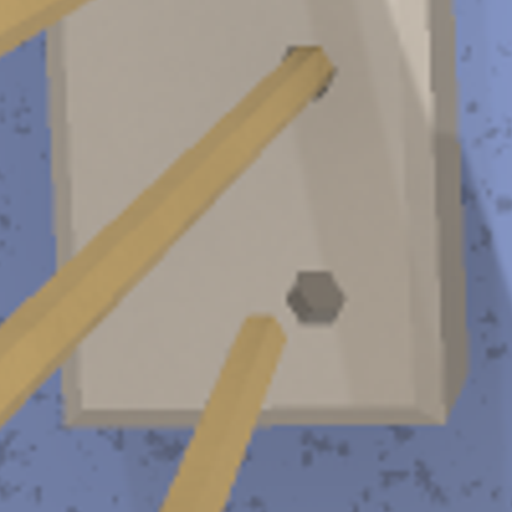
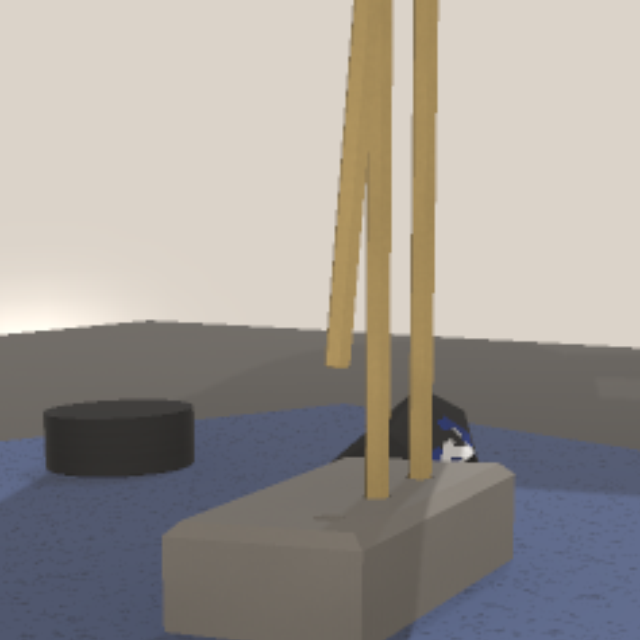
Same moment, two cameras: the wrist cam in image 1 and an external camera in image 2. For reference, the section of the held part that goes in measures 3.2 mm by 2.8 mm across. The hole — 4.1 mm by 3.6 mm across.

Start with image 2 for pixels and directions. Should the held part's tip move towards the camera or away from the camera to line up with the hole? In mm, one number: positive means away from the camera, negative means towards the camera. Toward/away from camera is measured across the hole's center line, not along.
-2

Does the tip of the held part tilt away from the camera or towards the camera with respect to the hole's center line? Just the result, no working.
Away

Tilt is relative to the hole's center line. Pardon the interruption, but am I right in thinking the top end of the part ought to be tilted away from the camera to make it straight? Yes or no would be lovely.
Yes

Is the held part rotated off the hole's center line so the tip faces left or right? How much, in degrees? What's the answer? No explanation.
Left, 5°

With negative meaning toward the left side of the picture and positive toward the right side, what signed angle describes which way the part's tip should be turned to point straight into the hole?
+5°

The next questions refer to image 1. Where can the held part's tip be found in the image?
(261, 337)

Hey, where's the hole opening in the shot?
(315, 298)

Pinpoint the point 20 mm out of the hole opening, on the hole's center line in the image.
(255, 385)

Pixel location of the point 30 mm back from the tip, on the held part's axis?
(195, 500)

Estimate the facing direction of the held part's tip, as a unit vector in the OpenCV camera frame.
[0.01, -0.06, 1.00]

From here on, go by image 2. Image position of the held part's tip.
(337, 366)

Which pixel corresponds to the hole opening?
(328, 517)

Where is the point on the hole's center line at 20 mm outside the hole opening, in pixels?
(328, 351)

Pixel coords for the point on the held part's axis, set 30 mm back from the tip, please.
(358, 101)

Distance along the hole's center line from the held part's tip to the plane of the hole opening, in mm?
18 mm

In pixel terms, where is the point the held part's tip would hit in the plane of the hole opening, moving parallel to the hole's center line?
(337, 514)

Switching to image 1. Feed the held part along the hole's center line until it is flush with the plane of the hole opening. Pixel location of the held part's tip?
(315, 264)
